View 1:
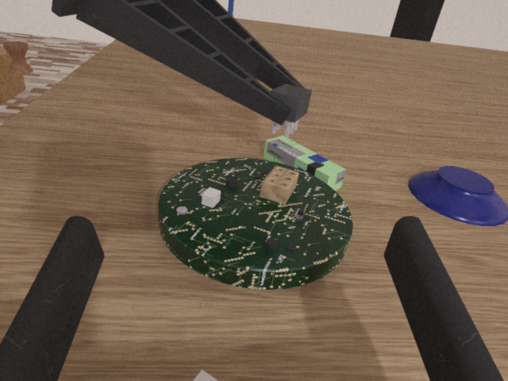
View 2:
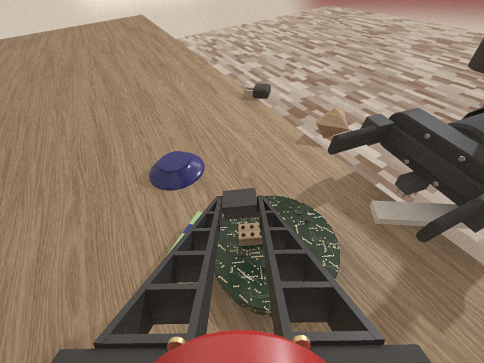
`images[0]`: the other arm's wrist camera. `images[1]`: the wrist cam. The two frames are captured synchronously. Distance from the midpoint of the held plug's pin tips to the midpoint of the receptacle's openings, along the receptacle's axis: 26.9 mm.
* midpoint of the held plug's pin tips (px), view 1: (284, 130)
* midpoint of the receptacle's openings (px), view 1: (281, 176)
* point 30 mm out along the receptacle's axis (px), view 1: (289, 131)
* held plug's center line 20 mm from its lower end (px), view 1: (290, 98)
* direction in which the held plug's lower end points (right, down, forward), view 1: [-0.15, 0.87, 0.47]
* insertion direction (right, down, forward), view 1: [-0.12, 0.84, 0.52]
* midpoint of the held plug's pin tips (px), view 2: (243, 217)
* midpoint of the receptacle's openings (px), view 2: (251, 230)
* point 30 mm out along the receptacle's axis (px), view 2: (250, 209)
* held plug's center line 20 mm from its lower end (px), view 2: (239, 201)
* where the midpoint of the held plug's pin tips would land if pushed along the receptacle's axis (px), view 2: (245, 235)
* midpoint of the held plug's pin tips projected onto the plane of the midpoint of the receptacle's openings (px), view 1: (277, 170)
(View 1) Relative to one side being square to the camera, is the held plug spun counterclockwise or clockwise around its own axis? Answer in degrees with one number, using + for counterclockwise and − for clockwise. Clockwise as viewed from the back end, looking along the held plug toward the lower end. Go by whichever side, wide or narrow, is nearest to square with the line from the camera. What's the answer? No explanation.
-16
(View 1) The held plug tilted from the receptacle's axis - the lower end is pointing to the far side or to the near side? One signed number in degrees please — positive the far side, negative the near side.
-4
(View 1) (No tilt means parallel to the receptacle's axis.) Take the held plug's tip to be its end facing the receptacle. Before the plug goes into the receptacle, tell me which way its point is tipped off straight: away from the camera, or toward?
Toward
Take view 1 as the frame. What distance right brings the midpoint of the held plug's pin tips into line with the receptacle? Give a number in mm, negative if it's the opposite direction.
+3.2
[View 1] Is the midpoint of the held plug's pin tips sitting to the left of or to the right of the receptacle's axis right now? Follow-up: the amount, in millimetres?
left, 3.2 mm
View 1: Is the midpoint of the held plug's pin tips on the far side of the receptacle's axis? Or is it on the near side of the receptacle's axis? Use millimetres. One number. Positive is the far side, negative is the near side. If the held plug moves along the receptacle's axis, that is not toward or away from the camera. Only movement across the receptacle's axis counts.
+7.3
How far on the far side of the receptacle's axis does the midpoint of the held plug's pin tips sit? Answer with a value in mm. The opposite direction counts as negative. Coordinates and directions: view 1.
+7.3
